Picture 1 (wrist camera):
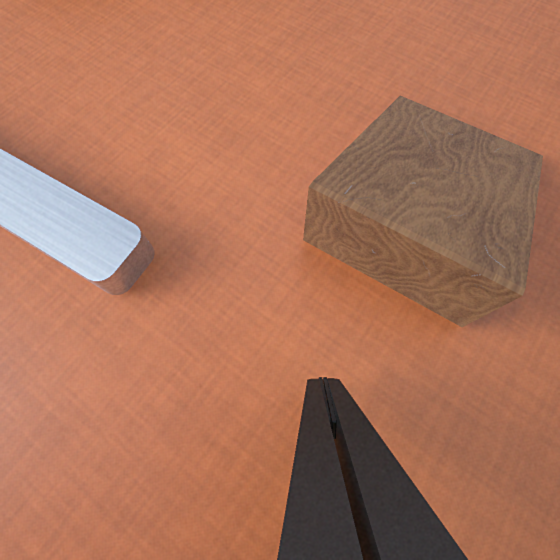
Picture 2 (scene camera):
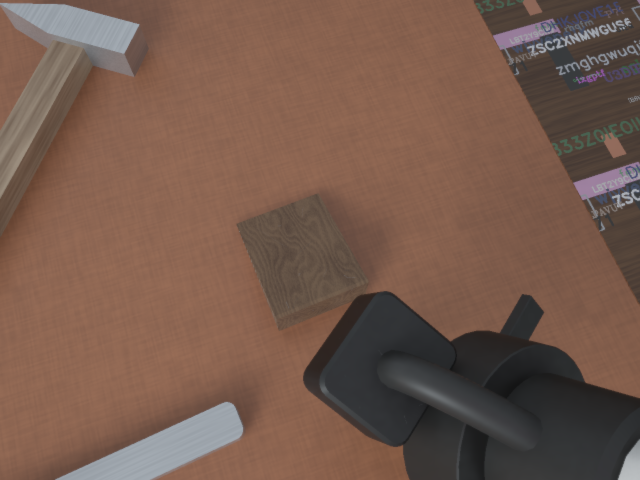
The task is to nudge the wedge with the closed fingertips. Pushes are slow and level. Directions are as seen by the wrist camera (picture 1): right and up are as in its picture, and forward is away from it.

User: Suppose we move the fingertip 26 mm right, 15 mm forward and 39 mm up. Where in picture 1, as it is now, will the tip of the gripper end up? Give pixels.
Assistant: (402, 240)

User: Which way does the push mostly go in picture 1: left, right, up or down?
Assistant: up

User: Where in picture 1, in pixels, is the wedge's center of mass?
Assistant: (424, 203)

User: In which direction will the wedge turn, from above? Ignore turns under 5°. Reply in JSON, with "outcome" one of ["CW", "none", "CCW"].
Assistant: {"outcome": "none"}

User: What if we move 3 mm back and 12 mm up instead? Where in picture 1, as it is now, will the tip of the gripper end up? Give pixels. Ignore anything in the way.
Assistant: (325, 341)
